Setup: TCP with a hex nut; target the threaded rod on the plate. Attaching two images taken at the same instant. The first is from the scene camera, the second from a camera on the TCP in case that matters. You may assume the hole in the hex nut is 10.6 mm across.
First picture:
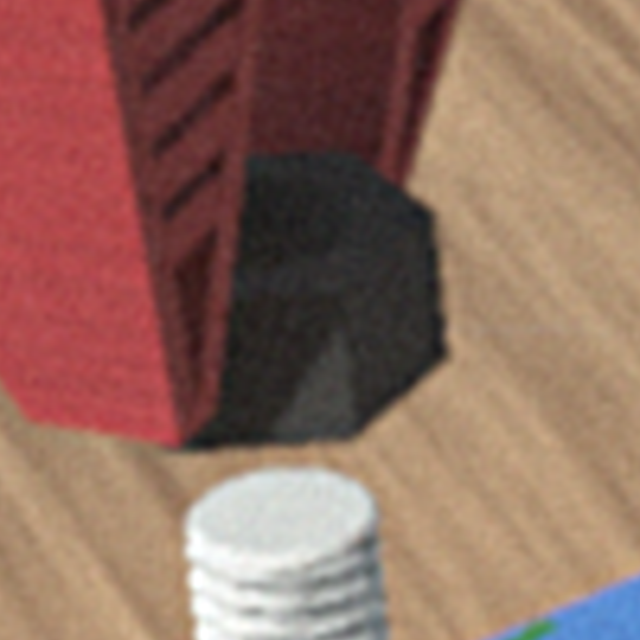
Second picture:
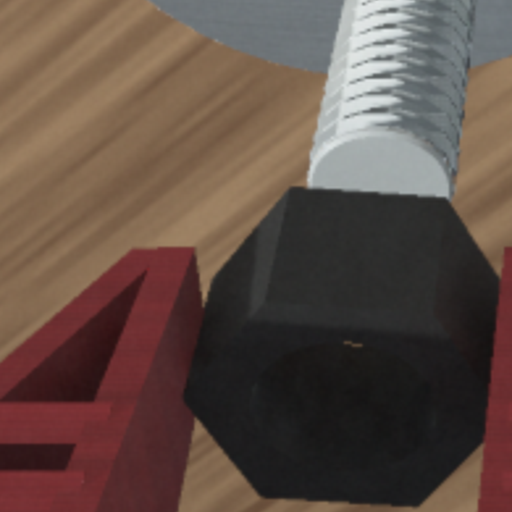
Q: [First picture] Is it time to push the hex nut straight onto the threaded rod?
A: Yes. It's lined up and straight, so guide it straight on.
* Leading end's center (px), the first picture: [266, 377]
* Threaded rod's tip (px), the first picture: [282, 512]
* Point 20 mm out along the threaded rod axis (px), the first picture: [245, 154]
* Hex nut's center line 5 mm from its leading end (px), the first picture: [256, 287]
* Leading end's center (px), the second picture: [364, 284]
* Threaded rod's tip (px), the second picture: [380, 188]
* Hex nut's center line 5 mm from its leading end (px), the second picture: [352, 355]
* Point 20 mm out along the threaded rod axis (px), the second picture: [333, 473]
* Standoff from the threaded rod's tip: 8 mm
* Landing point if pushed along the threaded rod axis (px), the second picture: [380, 187]
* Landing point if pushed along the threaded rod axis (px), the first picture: [280, 511]
